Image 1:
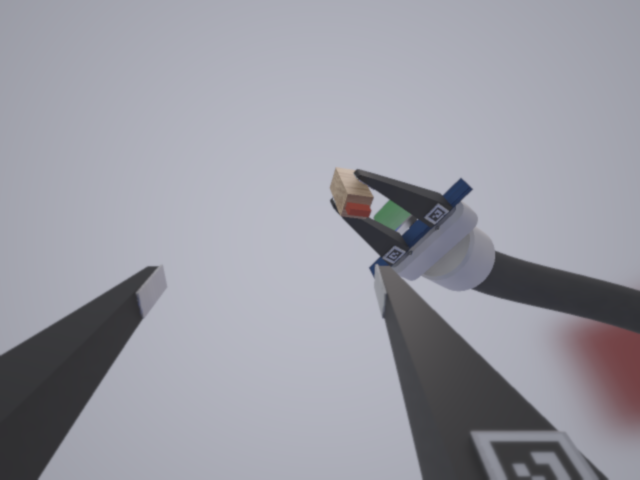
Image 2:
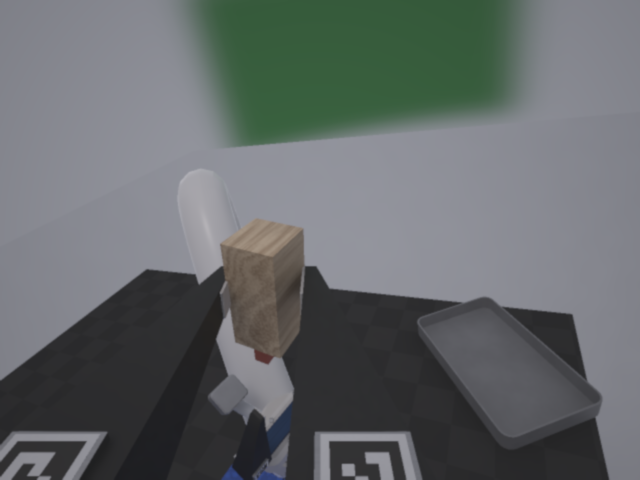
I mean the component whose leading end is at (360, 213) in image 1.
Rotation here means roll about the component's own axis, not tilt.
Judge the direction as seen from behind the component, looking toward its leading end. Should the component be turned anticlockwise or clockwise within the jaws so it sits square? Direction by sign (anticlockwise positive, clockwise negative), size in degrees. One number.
24
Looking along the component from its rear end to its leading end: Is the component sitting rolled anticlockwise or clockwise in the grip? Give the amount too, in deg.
Clockwise, 24°
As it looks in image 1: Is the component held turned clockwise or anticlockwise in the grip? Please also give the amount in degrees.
Anticlockwise, 24°
